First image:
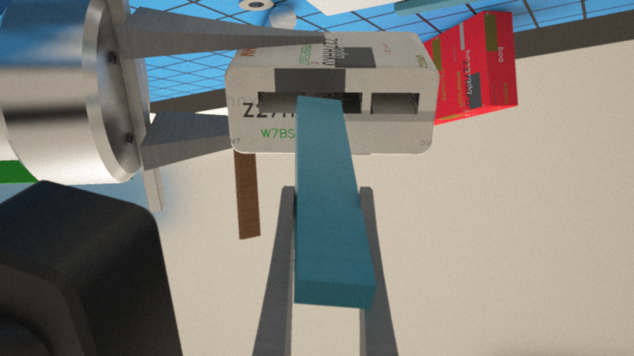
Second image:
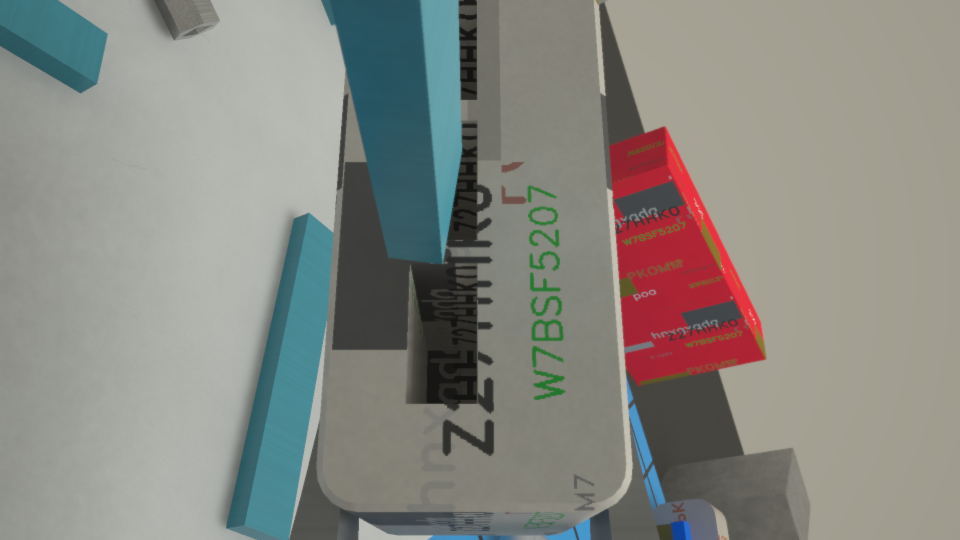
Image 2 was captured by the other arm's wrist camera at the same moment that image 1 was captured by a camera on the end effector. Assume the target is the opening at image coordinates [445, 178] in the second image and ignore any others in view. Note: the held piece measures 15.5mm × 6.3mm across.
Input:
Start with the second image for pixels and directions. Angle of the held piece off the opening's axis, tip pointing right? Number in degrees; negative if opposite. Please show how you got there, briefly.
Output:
Tip at [426, 202]
30 mm back along its center line: [406, 20]
If it were straight, that would be at [405, 36]
The difference has a component of 2.4 px right
At about 12.14 px/mm, that's 2.4 / 12.14 = 0.2 mm
Its back end leans asin(0.2 / 30) = 0° that way
Answer: 0
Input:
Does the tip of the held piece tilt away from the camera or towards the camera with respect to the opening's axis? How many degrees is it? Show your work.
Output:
If it were straight, the held piece would be seen about 27° from end-on
It's seen about 30° from end-on
Its back end leans 30 - 27 = 3° away from the camera, so its tip points towards the camera
Answer: 3° towards
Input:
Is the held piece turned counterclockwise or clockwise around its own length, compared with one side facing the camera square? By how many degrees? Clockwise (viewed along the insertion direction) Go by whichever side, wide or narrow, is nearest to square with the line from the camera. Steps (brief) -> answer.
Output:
Across its tip, its midline runs from [400, 199] to [452, 205]
Square to the camera, that would run from [399, 205] to [452, 199]
So it's rolled about 15° clockwise
Answer: 15° clockwise
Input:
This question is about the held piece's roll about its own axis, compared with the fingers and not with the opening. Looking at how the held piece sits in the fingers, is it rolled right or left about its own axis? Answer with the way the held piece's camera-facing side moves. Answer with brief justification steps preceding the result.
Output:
Across its tip, its midline runs from [400, 199] to [452, 205]
Square in the fingers, that would run from [399, 202] to [452, 202]
So it's rolled about 8° left
Answer: Left
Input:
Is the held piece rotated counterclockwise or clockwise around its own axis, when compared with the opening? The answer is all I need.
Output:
Clockwise
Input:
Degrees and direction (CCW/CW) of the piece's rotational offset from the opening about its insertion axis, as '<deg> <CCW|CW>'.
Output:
8 CW
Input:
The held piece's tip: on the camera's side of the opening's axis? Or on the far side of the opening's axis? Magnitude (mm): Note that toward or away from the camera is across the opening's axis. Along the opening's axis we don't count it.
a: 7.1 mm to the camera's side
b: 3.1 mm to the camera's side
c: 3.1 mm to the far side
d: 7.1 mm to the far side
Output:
a
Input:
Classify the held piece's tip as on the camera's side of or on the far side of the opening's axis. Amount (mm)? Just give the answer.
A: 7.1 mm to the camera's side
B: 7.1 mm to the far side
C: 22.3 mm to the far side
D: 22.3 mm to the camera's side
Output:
A
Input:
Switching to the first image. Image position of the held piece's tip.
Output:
[317, 106]
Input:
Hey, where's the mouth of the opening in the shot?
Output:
[338, 103]
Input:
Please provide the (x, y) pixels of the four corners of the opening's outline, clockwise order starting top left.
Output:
[314, 92], [362, 92], [361, 113], [314, 113]
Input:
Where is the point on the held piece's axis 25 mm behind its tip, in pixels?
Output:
[320, 136]
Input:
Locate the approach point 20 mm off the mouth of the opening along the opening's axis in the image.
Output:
[338, 125]
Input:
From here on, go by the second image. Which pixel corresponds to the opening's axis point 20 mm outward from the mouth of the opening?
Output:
[438, 87]
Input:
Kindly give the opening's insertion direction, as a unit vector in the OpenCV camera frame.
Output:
[0.00, 0.37, 0.93]
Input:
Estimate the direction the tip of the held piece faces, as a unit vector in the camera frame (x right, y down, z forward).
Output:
[0.00, 0.42, 0.91]
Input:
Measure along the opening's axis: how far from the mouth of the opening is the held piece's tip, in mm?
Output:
7.5 mm
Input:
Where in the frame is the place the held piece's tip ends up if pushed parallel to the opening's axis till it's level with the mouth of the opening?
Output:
[429, 229]
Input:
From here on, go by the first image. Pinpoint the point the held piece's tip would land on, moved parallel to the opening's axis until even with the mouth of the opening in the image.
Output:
[318, 98]
